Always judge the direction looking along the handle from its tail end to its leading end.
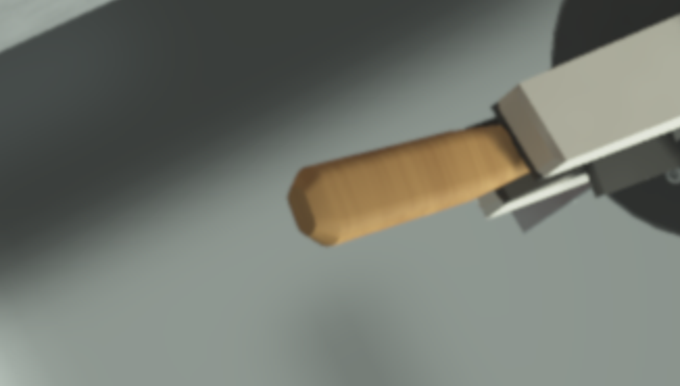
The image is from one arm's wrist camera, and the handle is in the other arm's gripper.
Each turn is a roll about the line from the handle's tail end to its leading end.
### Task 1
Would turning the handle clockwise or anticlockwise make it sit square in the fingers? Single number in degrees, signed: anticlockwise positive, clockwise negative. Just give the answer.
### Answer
-11
